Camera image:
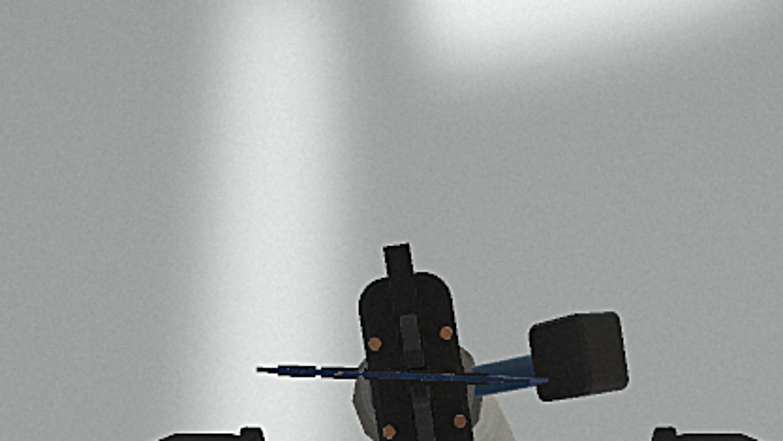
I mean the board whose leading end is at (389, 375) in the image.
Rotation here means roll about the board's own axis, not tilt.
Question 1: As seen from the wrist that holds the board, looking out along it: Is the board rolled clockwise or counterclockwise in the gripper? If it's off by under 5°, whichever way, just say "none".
counterclockwise
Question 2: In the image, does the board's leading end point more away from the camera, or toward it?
toward
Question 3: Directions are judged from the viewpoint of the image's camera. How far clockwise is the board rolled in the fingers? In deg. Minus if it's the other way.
12
